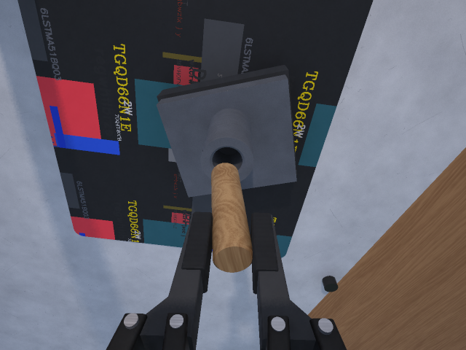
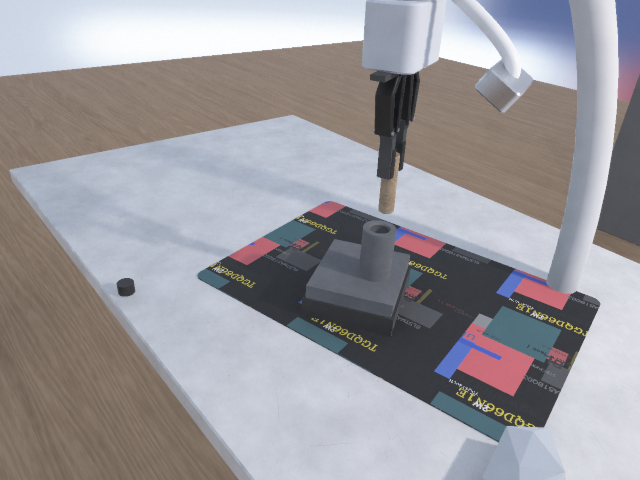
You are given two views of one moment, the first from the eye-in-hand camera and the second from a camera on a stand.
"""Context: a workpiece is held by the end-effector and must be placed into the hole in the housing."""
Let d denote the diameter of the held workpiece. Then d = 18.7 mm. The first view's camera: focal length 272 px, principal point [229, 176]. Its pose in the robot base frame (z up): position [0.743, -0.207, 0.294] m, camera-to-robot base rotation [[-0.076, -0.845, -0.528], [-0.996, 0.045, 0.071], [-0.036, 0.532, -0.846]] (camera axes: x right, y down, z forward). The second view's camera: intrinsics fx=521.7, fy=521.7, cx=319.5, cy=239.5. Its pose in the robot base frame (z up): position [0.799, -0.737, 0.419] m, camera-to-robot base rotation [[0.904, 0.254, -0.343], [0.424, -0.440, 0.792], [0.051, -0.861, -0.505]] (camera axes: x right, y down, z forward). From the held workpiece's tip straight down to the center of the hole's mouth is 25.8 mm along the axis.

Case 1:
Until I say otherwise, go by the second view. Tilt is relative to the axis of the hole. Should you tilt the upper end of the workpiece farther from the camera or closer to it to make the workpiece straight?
farther
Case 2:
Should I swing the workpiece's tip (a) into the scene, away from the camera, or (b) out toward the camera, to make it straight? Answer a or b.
b
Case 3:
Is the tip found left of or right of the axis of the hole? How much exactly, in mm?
4.7 mm right
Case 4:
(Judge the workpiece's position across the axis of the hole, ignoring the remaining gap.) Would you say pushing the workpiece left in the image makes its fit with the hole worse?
No
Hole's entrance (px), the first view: [227, 162]
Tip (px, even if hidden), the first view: [224, 174]
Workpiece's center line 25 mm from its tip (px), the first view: [227, 195]
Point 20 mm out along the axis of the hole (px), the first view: [226, 175]
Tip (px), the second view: [386, 210]
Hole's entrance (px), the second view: [379, 228]
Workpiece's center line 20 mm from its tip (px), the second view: [387, 196]
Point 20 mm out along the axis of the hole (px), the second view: [381, 213]
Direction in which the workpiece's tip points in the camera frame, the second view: [-0.01, 0.81, 0.58]
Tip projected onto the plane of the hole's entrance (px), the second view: [383, 229]
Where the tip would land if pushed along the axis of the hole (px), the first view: [226, 156]
